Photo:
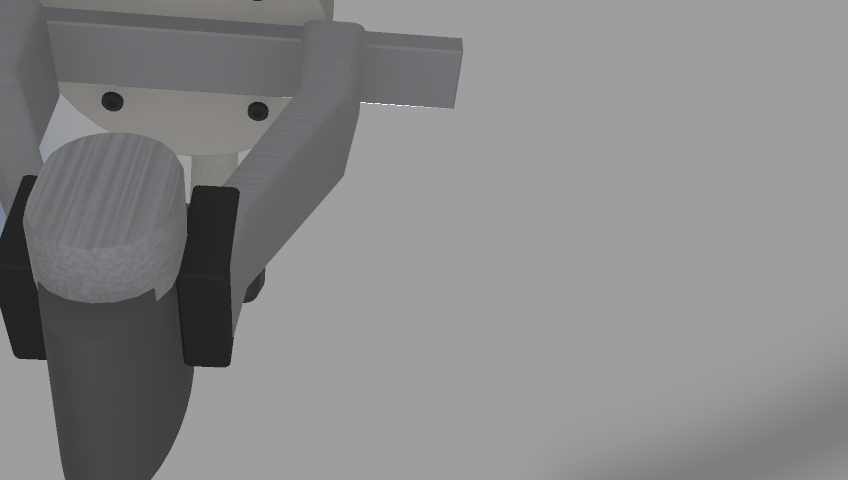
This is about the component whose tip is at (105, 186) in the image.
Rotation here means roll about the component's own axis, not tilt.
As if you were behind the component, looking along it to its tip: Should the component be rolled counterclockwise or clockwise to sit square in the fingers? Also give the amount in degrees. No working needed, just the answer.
clockwise, 0.8°
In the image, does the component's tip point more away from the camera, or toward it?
toward
